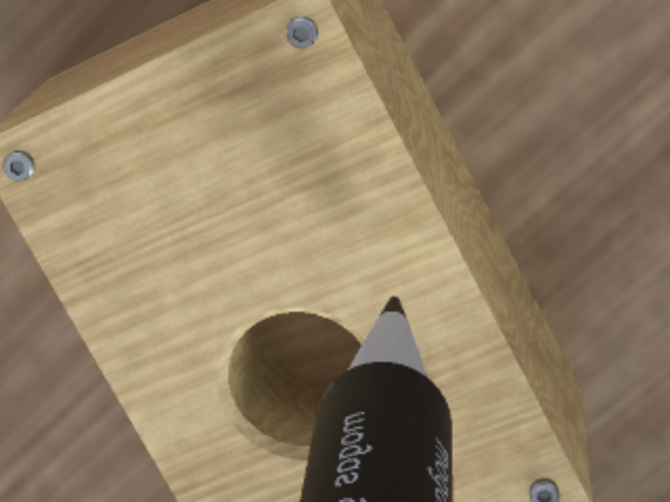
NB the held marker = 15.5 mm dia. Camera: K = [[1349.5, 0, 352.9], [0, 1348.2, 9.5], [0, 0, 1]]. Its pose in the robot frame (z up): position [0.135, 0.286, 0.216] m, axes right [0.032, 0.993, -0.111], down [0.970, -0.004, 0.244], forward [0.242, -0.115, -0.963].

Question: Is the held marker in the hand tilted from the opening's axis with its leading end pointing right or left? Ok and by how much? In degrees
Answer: Left, 1.9°
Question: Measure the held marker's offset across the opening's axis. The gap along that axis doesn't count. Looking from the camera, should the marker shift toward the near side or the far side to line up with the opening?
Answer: Far side
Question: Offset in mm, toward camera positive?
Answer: 22.3 mm
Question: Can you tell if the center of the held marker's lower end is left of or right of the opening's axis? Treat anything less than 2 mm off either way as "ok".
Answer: Right
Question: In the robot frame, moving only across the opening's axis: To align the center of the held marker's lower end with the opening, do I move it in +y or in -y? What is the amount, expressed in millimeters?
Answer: -y, 15.6 mm
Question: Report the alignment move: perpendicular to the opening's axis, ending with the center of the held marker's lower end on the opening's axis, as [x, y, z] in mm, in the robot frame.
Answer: [19.1, -15.6, 0.0]
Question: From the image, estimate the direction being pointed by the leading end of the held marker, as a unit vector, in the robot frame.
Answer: [0.05, -0.05, -1.00]
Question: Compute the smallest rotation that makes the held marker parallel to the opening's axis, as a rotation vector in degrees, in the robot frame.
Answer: [3, 3, 0]
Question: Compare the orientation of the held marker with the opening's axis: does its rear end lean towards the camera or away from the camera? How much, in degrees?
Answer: Towards, 3.5°
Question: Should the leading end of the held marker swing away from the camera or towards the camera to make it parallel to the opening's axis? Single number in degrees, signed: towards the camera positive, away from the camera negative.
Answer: +3.5
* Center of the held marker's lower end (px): [394, 301]
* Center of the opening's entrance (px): [299, 384]
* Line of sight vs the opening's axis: 30.9°
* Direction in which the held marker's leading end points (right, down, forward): [0.07, -0.19, 0.98]
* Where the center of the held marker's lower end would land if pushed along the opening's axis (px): [400, 269]
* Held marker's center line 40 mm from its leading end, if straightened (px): [364, 465]
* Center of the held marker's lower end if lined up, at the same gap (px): [288, 420]
